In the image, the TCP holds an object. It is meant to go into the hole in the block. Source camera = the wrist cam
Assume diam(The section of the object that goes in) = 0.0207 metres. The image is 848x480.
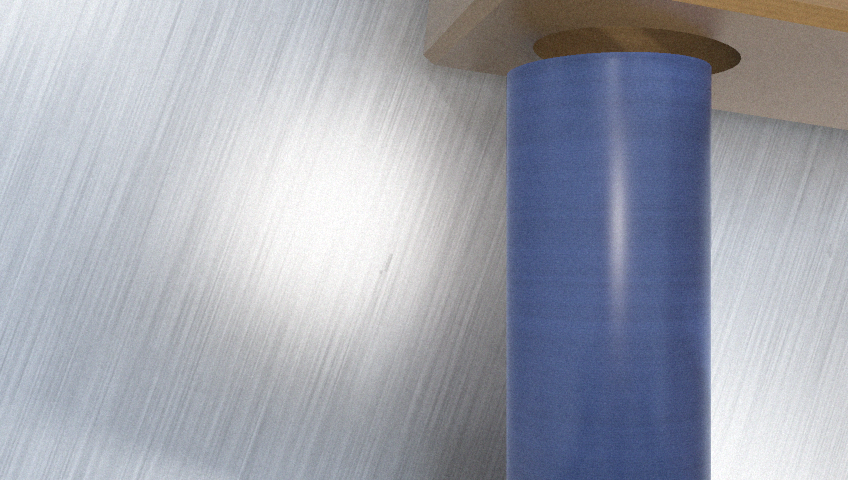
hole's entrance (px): (633, 55)
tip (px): (606, 74)
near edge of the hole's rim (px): (638, 27)
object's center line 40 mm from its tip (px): (605, 457)
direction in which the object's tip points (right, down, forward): [0.00, -1.00, -0.01]
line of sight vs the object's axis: 79 deg
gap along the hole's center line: 2.2 mm
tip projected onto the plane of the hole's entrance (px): (608, 53)
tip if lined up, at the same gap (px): (631, 76)
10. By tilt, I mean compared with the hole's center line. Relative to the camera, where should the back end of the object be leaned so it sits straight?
Toward the camera
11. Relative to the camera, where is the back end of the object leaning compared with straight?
Away from the camera
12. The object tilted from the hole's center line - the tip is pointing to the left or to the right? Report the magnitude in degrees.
left, 6 deg
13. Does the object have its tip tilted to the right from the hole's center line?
no
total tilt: 6 deg
